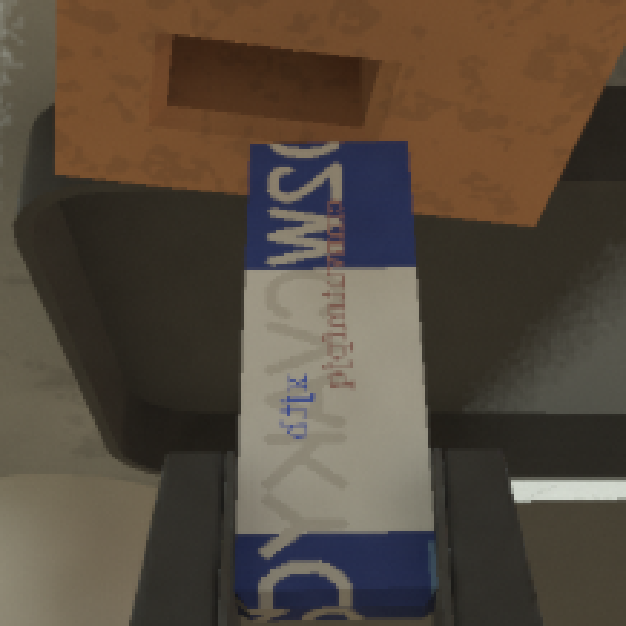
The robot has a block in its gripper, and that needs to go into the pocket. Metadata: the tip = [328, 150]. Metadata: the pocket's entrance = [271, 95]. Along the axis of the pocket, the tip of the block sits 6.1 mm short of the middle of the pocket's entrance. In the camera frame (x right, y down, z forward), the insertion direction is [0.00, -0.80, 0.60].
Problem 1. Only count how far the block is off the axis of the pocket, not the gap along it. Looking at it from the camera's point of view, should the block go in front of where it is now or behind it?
front
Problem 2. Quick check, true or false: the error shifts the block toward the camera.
False
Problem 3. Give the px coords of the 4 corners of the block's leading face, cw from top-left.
[261, 143], [396, 140], [395, 158], [262, 160]
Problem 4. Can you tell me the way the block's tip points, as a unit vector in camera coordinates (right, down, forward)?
[-0.01, -0.80, 0.60]
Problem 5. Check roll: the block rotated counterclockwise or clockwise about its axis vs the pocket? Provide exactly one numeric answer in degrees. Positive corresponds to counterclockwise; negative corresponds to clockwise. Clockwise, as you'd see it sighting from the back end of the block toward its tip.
11
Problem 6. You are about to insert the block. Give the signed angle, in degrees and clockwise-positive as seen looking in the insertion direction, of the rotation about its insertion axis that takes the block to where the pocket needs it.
+11°
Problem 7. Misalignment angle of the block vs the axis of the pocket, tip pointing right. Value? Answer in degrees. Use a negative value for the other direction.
0
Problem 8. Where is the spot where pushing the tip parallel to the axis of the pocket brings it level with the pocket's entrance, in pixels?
[328, 103]
